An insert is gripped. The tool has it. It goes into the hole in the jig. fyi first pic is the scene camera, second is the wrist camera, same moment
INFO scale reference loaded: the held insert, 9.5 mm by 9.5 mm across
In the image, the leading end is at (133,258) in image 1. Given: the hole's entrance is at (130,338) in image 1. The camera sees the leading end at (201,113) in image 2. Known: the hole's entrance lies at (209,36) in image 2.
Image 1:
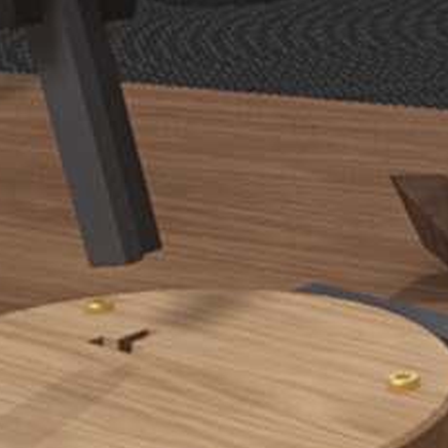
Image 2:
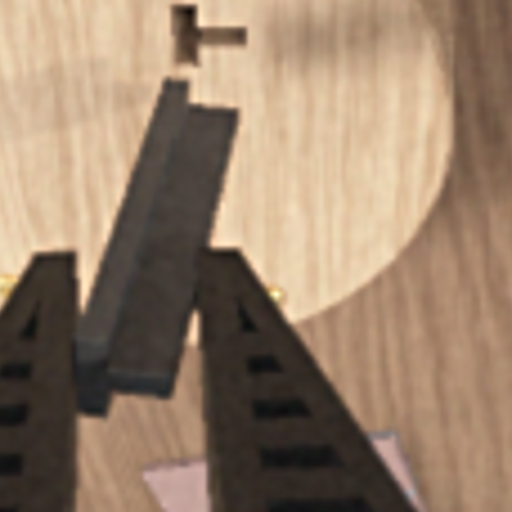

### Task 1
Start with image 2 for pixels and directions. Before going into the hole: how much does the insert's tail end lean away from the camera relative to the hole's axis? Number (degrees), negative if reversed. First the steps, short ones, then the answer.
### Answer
Leading end at (201,113)
50 mm back along its center line: (130,356)
If it were straight, that would be at (152,433)
The difference has a component of 63.9 px toward the camera
At about 6.38 px/mm, that's 63.9 / 6.38 = 10.0 mm
Its tail end leans asin(10.0 / 50) = 12° that way, so its leading end points away from the camera
Answer: -12

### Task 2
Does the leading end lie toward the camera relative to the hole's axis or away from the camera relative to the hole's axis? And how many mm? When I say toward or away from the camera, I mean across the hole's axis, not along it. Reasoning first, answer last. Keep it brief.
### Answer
Image 2: leading end at (201,113), hole at (209,36)
Image 1: leading end at (133,258), hole at (130,338)
Let g be the gap along the axis, d the offset away from image 2's camera, and s the offset to the right in image 2
s ≈ 0.5 mm
In image 2 it looks 9.5 mm out along the axis: 0.61 g + 0.79 d = 9.5
In image 1 it looks 11.9 mm out along the axis: 0.95 g - 0.27 d + 0.16 s = 11.9
Solving: g = 13.0 mm, d = 2.0 mm
Answer: away, 2.0 mm

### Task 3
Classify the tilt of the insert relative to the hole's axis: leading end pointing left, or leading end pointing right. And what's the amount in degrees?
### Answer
right, 4 deg
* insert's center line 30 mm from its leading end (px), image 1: (81,60)
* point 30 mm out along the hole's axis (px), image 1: (112,145)
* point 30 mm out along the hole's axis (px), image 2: (184,195)
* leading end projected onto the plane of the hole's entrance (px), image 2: (211,49)
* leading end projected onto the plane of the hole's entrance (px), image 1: (140,340)

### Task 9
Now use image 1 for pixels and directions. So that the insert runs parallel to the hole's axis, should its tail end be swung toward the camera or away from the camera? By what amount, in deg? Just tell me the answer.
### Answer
toward, 8 deg

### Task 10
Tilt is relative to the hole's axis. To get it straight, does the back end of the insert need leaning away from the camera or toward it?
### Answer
Toward the camera
